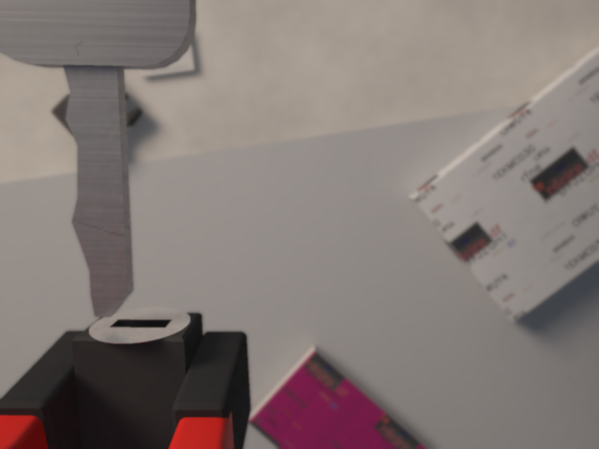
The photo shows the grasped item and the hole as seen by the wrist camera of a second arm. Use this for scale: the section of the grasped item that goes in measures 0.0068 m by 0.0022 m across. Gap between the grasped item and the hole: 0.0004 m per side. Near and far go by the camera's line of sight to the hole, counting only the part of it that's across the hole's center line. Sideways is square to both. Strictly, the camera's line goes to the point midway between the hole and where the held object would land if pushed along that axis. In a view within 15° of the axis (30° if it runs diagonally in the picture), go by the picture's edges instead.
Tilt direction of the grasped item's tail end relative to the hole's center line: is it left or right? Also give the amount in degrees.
right, 1°
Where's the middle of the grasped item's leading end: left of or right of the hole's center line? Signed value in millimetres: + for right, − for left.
-4.2
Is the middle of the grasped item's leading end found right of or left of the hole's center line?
left
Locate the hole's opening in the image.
(141, 323)
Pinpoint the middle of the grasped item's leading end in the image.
(105, 314)
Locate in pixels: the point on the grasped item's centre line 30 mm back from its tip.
(92, 75)
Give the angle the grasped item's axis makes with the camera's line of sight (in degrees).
70°
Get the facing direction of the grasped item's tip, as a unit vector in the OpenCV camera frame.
[-0.02, 0.98, 0.18]
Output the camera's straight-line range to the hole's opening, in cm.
6.8 cm
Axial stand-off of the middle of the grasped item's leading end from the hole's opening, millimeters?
1.7 mm
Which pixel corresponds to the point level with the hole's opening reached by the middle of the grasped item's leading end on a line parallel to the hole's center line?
(107, 326)
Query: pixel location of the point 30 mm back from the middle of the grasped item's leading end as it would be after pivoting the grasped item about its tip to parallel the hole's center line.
(86, 75)
